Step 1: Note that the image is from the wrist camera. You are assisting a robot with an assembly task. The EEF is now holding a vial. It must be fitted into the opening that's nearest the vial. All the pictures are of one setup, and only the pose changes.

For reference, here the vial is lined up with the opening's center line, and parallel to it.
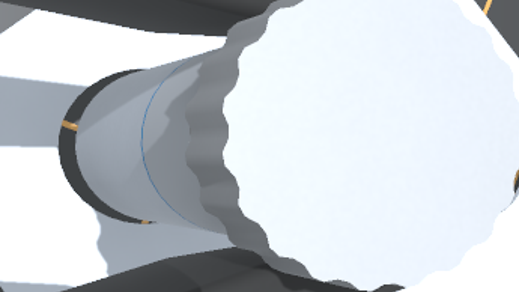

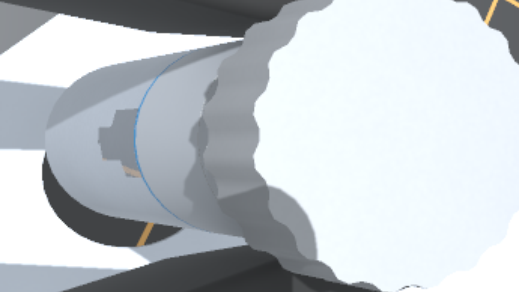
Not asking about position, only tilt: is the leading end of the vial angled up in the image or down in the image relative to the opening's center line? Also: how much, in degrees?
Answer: 0°
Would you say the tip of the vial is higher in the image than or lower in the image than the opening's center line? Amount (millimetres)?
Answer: higher, 5.9 mm

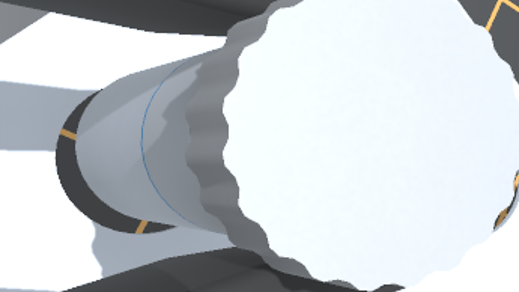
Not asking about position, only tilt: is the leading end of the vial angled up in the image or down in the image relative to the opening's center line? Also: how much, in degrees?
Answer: 0°
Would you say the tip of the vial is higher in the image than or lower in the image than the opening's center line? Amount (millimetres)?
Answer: higher, 2.1 mm

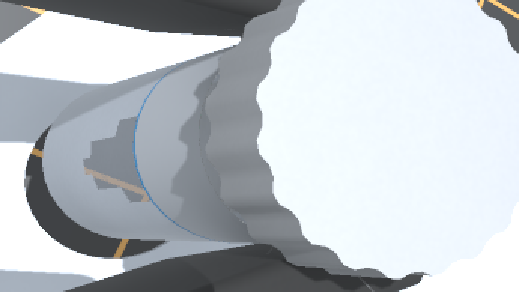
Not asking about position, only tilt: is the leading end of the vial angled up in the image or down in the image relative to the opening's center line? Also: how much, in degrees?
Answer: down, 2°
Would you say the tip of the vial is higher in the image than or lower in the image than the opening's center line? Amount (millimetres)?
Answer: higher, 3.6 mm

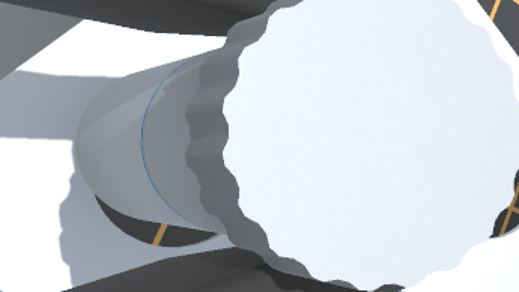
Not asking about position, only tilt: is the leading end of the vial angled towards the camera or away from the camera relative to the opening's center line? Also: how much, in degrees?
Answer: away, 4°
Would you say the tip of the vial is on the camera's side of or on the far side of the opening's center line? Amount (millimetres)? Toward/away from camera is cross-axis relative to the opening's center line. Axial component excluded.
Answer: camera's side, 4.0 mm

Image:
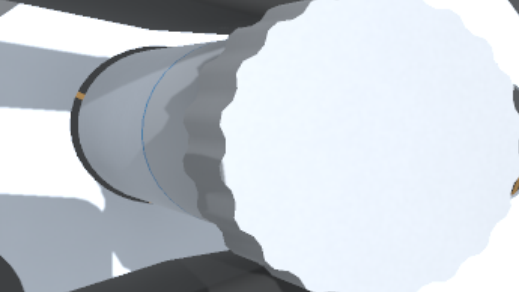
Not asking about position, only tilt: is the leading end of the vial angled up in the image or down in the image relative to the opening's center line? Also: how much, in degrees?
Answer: 0°
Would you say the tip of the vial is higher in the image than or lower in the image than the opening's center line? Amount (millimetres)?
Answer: 0.0 mm

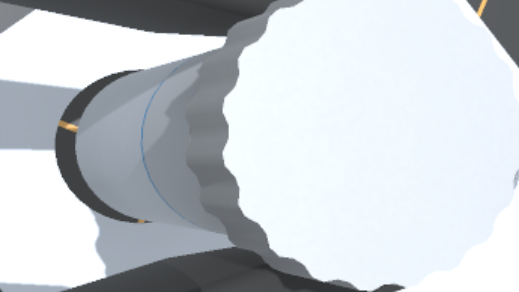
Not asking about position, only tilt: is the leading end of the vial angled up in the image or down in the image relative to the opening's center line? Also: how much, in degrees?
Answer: 0°
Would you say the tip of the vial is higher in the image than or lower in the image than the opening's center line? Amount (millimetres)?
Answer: 0.0 mm

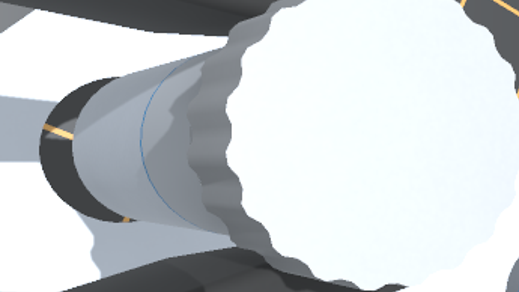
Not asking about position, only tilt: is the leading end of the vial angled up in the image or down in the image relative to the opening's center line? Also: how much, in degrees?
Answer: 0°
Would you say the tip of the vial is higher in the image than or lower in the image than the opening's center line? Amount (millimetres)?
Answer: higher, 0.4 mm
